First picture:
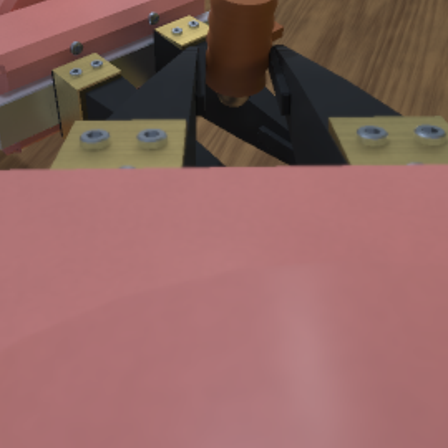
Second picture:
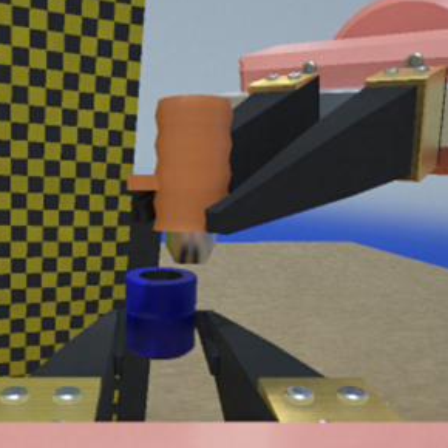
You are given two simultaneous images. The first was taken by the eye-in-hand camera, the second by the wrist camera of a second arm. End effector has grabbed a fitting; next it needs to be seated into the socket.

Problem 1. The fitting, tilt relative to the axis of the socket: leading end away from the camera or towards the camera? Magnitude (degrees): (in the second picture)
towards, 7°
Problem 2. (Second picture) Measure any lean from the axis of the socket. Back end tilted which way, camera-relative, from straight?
Away from the camera.
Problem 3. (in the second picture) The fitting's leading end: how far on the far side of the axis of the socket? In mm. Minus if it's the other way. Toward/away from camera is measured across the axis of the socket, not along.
-35.5
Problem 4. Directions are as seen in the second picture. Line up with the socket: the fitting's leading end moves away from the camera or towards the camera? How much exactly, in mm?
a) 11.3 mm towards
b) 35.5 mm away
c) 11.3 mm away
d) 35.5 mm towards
b
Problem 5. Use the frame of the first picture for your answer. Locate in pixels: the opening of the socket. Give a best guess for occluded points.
[342, 185]
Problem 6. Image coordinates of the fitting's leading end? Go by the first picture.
[232, 98]
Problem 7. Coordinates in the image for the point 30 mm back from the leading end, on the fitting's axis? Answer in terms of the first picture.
[242, 8]
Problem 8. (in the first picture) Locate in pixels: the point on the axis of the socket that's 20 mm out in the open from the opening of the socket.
[350, 123]
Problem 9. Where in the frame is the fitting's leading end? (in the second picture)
[190, 262]
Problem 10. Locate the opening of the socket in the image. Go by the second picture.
[161, 275]
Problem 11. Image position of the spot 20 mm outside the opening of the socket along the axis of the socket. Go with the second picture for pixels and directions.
[162, 208]
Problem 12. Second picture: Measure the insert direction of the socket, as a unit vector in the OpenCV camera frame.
[0.00, 0.95, 0.33]
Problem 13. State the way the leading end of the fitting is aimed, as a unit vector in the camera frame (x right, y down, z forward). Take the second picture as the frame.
[-0.01, 0.98, 0.21]
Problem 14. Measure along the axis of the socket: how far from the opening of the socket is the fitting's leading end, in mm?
12.0 mm
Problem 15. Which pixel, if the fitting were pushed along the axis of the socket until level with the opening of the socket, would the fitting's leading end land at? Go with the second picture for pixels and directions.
[188, 311]
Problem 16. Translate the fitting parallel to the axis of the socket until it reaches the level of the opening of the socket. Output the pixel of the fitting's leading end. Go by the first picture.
[232, 131]
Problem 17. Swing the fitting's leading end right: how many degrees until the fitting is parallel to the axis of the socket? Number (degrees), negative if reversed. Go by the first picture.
5
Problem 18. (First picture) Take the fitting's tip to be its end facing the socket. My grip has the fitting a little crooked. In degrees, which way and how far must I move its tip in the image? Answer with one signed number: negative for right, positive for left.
-5°
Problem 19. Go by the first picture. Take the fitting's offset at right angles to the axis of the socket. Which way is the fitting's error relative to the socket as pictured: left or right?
Left
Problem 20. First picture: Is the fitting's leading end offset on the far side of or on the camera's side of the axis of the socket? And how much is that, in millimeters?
far side, 19.3 mm
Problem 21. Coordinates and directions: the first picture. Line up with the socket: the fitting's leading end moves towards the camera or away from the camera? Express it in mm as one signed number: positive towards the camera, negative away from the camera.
19.3
